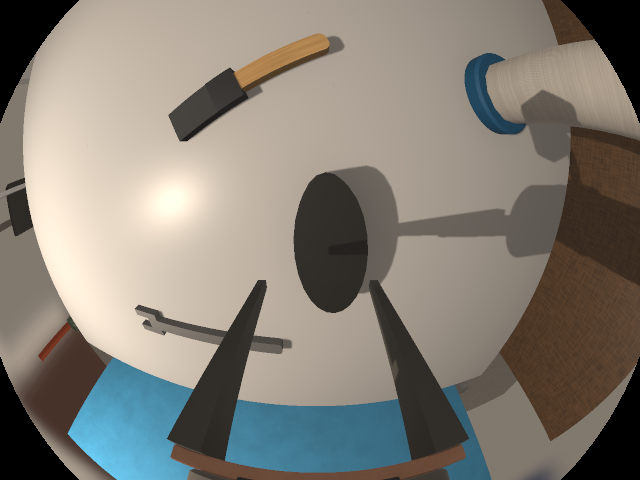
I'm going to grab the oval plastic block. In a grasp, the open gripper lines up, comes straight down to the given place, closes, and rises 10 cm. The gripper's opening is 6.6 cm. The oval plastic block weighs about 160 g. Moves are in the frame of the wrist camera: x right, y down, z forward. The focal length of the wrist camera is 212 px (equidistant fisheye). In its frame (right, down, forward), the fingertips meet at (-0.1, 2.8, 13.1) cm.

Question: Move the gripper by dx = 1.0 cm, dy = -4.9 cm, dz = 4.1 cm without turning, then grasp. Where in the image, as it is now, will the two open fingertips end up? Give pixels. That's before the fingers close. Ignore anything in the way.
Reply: (290, 214) and (370, 214)

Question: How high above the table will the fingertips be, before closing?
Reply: 1.4 cm

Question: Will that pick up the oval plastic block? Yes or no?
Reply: Yes

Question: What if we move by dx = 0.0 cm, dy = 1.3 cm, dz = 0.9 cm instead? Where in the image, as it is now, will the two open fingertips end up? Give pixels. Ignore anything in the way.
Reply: (270, 299) and (366, 299)

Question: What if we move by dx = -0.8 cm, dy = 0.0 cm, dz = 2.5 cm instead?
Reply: (264, 276) and (351, 277)
